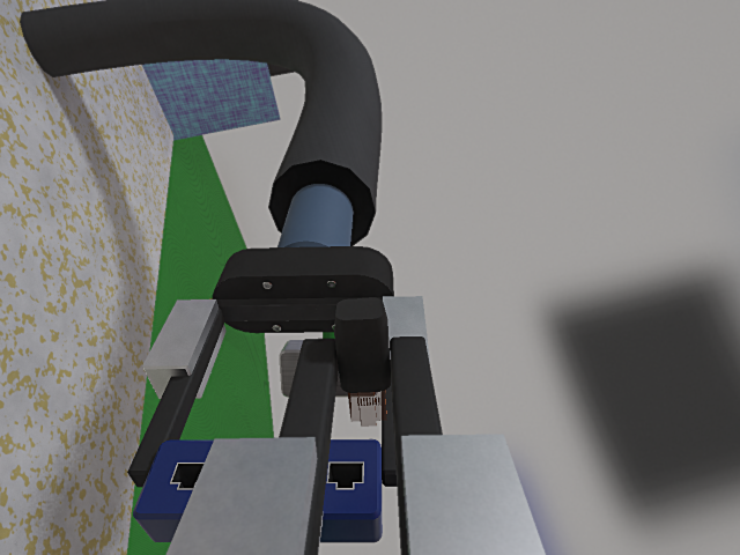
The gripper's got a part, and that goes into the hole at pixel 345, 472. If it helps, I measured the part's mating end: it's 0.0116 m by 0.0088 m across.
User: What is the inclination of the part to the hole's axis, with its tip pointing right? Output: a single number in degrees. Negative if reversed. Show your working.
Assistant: Tip at (368, 413)
30 mm back along its center line: (362, 340)
If it were straight, that would be at (365, 352)
The difference has a component of 1.0 px left
At about 3.42 px/mm, that's 1.0 / 3.42 = 0.3 mm
Its rear end leans asin(0.3 / 30) = 1° that way, so its tip points right
Answer: 1
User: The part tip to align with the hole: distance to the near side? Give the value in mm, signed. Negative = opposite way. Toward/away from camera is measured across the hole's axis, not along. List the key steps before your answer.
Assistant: Tip at (368, 413), hole at (345, 472)
Gap along the axis ≈ 27.5 mm
Pushed straight in, it lands at (371, 457)
Its miss has a component of 11.3 px to the far side
Scale that way ≈ 2.61 px/mm
Offset = 11.3 / 2.61 = 4.3 mm
Answer: 4.3
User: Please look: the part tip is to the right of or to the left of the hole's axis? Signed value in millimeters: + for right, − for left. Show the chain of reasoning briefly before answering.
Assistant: Tip at (368, 413), hole at (345, 472)
Gap along the axis ≈ 27.5 mm
Pushed straight in, it lands at (371, 457)
Its miss has a component of 27.0 px right
Scale that way ≈ 2.76 px/mm
Offset = 27.0 / 2.76 = 9.8 mm
Answer: 9.8
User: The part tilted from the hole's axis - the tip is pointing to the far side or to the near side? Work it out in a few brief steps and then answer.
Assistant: If it were straight, the part would be seen about 34° from end-on
It's seen about 44° from end-on
Its rear end leans 44 - 34 = 10° to the far side, so its tip points to the near side
Answer: Near side
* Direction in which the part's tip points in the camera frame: [0.06, 0.87, 0.49]
